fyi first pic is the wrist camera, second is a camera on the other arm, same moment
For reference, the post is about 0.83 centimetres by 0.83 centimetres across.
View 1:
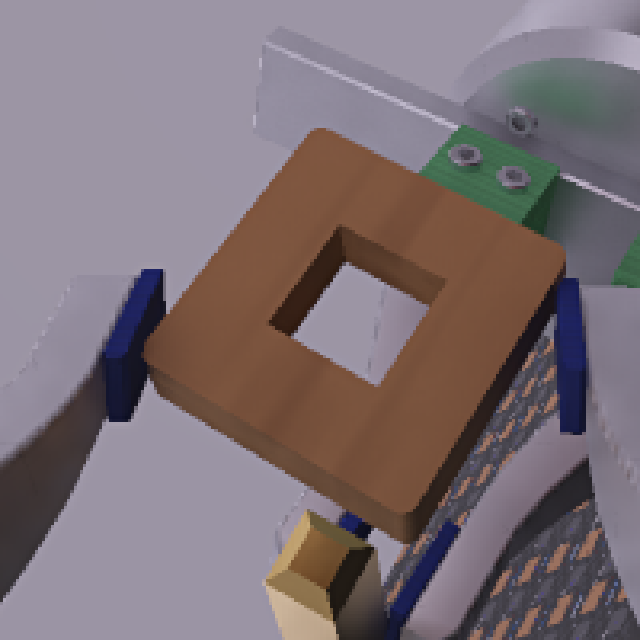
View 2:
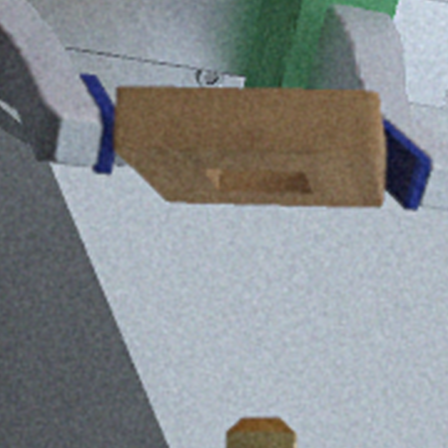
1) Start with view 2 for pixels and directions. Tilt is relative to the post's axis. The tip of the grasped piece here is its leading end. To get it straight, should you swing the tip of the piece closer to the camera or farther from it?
closer
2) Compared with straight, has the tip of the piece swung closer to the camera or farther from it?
farther
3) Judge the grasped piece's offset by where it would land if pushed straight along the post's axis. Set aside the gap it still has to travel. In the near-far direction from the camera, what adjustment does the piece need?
Move it farther from the camera.
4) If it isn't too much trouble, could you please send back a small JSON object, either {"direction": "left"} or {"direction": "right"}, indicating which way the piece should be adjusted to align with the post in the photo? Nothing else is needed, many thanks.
{"direction": "right"}
